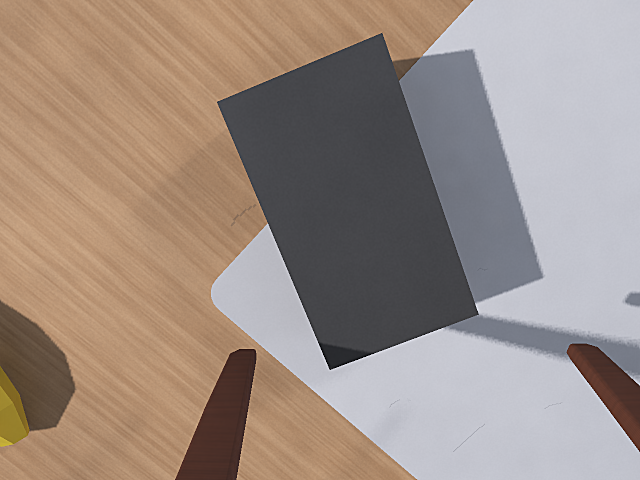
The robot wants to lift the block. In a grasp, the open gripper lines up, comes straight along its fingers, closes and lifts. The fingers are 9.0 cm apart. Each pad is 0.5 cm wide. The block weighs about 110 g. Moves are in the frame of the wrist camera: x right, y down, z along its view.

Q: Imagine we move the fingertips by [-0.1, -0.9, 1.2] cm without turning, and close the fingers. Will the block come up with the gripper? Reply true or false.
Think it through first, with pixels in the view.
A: Open fingertips: [260, 315] and [541, 311]
Their height above the table: 2.2 cm
Way in: clear.
The fingers overlap it by 0.9 cm from their tips.
They meet a corner or a slope.
That's too steep for friction to hold.
Answer: false
